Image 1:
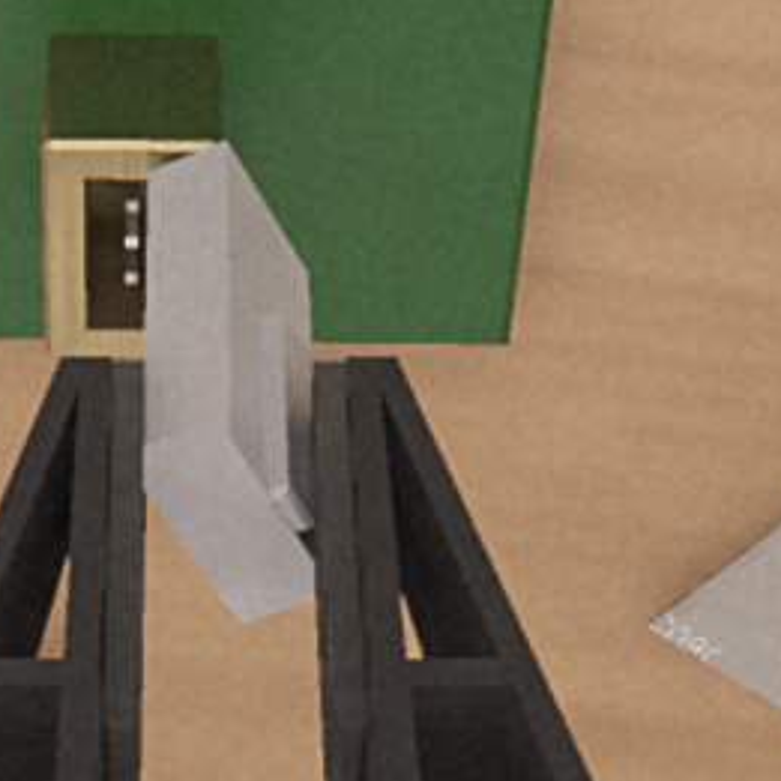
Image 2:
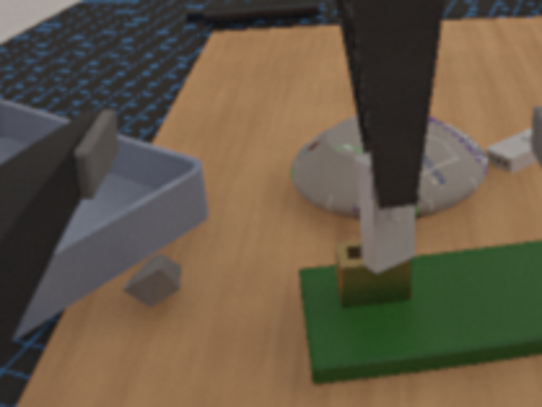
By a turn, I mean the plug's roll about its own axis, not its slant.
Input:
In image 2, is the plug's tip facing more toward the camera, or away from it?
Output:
Away

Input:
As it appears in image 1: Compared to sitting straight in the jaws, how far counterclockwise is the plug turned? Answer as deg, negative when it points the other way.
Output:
27

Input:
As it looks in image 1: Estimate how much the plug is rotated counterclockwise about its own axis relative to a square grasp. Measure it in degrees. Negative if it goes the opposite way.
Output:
27

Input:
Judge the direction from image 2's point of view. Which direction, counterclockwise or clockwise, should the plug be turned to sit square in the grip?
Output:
Clockwise
